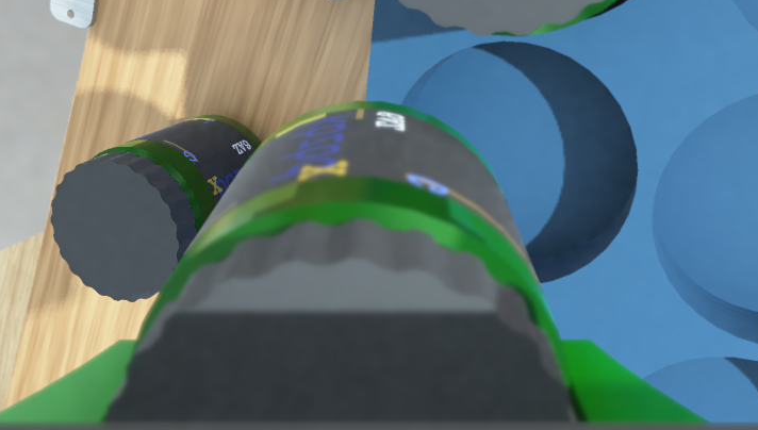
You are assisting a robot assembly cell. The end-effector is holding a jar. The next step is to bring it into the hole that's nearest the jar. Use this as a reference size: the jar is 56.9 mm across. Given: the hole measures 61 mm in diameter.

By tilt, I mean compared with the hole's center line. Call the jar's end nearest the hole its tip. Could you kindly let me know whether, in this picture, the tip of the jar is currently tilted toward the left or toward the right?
The tip is tilted toward the left.
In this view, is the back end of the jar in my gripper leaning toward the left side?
No
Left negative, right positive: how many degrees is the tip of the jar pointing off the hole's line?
-17.9°
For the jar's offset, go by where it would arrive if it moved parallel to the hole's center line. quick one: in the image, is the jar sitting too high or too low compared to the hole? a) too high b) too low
b
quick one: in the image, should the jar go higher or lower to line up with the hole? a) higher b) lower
a
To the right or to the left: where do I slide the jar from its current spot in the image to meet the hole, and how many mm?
To the right, 19.6 mm
